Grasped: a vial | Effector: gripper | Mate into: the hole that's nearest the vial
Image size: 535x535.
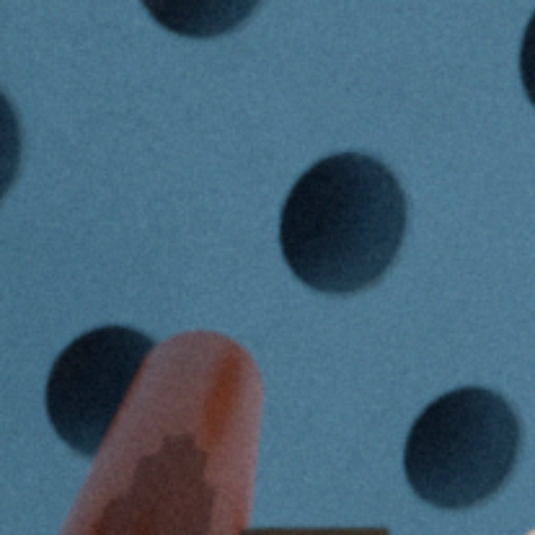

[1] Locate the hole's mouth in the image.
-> (111, 394)
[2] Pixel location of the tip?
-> (198, 393)
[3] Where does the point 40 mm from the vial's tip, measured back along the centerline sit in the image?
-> (167, 501)
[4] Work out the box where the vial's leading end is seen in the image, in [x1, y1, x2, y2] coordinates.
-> [141, 335, 256, 450]
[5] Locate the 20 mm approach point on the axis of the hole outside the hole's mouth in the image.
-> (158, 433)
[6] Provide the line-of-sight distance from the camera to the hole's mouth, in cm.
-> 17.5 cm
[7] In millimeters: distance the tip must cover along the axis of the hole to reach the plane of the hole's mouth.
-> 21.6 mm
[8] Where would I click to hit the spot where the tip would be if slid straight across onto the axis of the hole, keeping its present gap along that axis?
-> (162, 437)
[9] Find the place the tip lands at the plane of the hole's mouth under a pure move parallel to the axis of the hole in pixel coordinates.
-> (143, 355)
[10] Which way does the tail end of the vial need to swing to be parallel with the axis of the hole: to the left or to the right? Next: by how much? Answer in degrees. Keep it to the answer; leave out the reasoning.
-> right, 21°
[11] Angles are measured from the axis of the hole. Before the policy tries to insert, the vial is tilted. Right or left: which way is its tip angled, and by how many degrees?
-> Right, 21 degrees
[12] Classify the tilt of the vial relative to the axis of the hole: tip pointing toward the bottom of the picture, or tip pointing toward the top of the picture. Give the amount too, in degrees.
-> up, 1°
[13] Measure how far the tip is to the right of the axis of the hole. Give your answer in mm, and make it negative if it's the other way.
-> +3.8
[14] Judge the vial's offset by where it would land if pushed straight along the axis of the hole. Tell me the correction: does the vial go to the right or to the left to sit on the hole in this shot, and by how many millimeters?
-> To the left, 3.8 millimeters
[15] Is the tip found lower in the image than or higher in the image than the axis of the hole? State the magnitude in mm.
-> higher, 4.5 mm
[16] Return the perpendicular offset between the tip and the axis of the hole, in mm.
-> 5.9 mm
